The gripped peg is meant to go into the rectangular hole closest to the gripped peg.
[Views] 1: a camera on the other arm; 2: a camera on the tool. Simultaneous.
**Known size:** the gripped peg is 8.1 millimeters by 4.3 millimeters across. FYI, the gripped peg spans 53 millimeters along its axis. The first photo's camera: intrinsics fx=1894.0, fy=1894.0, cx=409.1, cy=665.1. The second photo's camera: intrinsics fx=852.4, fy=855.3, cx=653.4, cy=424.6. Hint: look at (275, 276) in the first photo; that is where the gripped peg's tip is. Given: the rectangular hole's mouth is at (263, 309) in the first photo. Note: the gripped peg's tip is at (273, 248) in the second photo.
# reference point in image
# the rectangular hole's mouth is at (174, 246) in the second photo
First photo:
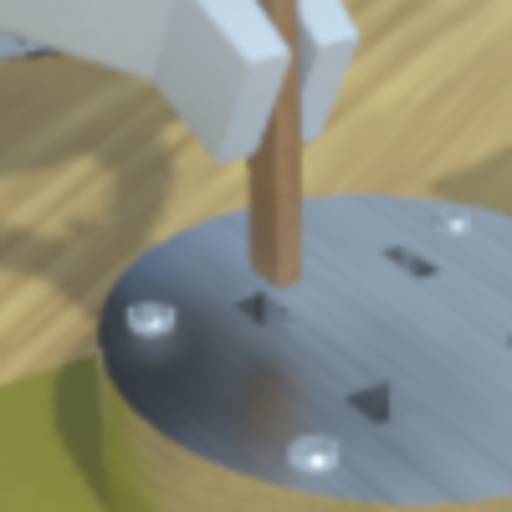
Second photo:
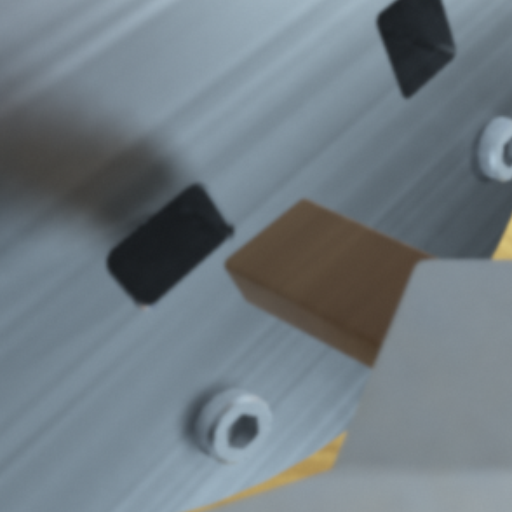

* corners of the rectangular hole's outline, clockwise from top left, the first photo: (230, 300), (261, 291), (296, 318), (265, 328)
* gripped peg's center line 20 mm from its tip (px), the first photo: (273, 146)
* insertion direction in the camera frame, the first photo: [-0.06, 0.75, 0.66]
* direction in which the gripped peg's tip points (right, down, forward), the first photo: [-0.03, 0.78, 0.63]
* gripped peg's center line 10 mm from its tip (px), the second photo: (370, 296)
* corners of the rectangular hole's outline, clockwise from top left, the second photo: (103, 260), (201, 180), (236, 234), (147, 313)
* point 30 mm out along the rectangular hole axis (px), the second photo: (495, 388)
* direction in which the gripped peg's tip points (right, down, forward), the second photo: [-0.84, -0.41, 0.36]
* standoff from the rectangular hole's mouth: 7 mm
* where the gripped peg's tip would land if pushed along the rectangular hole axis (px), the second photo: (207, 220)
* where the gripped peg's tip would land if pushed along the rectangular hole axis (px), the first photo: (275, 319)
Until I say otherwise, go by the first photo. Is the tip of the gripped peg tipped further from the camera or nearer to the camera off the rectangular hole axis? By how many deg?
2.4 degrees nearer
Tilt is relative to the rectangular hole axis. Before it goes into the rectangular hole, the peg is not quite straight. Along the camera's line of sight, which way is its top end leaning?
Away from the camera
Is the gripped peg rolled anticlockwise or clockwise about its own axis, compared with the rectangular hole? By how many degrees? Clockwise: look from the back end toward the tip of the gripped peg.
1.3 degrees clockwise
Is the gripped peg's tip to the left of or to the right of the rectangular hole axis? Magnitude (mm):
2 mm right
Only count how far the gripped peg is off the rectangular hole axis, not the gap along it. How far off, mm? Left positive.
-2 mm
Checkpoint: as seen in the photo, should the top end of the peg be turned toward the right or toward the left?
right
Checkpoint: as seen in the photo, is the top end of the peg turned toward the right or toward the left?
left
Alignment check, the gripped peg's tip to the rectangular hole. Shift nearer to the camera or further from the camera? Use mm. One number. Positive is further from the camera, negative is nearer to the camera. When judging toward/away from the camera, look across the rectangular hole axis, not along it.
3
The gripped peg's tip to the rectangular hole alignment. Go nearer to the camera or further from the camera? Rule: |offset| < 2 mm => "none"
further
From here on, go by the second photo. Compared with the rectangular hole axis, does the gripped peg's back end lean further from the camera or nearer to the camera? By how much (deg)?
1.3 degrees nearer
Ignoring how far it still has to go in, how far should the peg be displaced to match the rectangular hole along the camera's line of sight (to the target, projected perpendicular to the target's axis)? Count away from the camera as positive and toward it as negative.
-2 mm
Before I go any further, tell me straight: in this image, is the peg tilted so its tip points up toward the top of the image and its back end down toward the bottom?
Yes
